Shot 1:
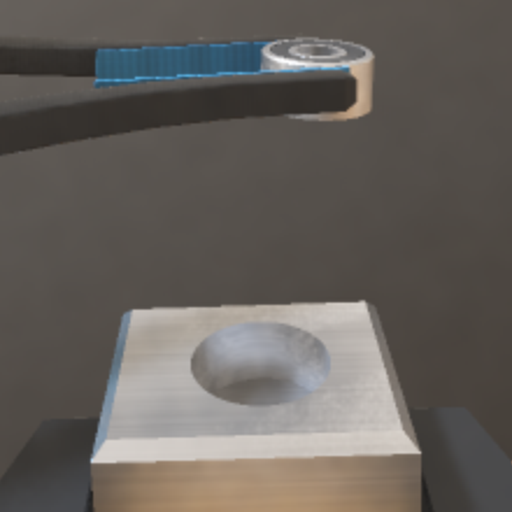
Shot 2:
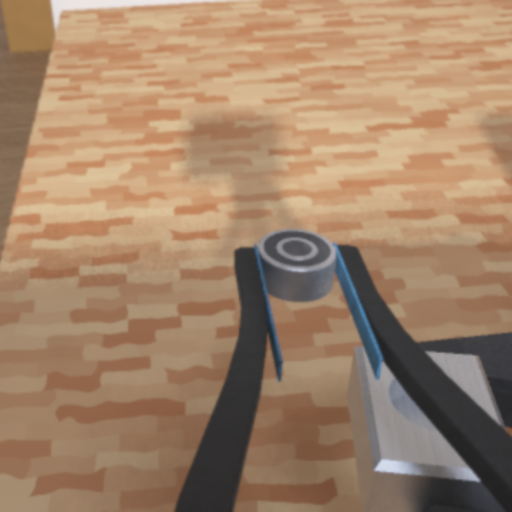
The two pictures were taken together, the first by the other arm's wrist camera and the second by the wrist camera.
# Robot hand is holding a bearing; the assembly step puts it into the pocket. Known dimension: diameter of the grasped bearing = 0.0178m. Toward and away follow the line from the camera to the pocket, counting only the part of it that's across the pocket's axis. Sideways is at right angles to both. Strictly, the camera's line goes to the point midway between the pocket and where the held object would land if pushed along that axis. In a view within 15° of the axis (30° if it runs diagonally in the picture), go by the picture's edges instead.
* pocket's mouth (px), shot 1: (260, 360)
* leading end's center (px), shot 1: (315, 102)
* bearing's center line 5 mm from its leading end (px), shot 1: (316, 72)
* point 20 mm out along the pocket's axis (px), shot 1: (254, 213)
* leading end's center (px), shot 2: (294, 279)
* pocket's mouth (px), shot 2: (429, 399)
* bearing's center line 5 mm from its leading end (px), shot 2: (295, 261)
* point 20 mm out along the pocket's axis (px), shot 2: (445, 334)
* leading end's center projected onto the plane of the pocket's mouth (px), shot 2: (287, 353)
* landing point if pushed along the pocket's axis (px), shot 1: (319, 241)
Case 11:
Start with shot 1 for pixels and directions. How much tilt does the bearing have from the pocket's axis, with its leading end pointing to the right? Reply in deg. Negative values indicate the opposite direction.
-4
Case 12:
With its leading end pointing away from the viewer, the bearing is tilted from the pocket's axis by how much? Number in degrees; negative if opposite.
-1
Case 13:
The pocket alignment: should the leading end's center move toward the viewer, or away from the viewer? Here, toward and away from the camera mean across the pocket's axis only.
toward
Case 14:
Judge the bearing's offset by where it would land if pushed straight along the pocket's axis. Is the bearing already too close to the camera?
No
